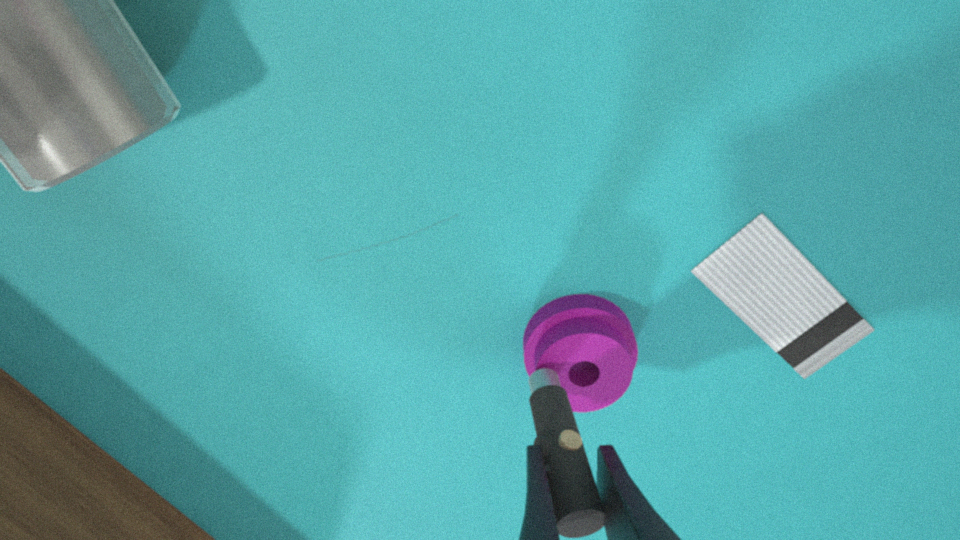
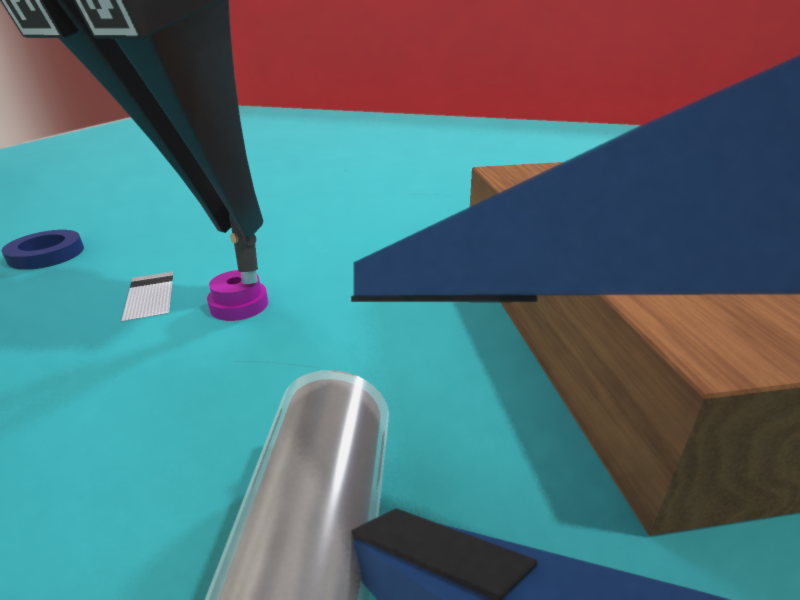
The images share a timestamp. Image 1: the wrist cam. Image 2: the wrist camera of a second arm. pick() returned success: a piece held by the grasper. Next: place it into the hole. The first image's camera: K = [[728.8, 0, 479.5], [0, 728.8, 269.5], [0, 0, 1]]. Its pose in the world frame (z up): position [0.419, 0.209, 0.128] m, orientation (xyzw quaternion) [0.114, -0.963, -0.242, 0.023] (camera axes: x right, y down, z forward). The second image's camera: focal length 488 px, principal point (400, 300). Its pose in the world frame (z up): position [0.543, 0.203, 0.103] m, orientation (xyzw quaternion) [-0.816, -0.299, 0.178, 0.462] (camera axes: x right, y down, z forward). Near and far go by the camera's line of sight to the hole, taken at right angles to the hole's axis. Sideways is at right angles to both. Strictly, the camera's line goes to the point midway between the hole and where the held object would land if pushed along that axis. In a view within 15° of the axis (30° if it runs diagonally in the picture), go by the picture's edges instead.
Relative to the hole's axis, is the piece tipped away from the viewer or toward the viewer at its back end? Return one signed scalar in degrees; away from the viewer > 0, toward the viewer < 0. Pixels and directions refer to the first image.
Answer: 14
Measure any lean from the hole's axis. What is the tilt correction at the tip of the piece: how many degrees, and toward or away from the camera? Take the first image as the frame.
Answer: 14° away from the camera
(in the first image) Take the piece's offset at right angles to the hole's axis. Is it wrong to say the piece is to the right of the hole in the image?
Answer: Yes
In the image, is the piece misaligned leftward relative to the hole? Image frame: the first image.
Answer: Yes
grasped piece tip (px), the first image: (542, 378)
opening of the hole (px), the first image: (584, 374)
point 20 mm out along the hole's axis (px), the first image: (597, 443)
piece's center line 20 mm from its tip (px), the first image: (565, 465)
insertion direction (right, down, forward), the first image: [0.01, -0.47, 0.88]
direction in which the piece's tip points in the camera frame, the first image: [-0.13, -0.65, 0.75]
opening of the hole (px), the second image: (234, 280)
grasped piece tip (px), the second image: (249, 282)
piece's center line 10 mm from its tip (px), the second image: (246, 256)
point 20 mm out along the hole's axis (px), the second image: (224, 233)
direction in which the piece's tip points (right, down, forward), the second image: [0.04, 0.96, 0.27]
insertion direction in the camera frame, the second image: [0.01, 0.86, 0.51]
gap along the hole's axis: 1.1 mm
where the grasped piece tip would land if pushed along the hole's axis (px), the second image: (250, 284)
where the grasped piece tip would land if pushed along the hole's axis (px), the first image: (542, 374)
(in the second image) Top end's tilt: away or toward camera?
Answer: away
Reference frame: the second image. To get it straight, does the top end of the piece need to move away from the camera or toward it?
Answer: Toward
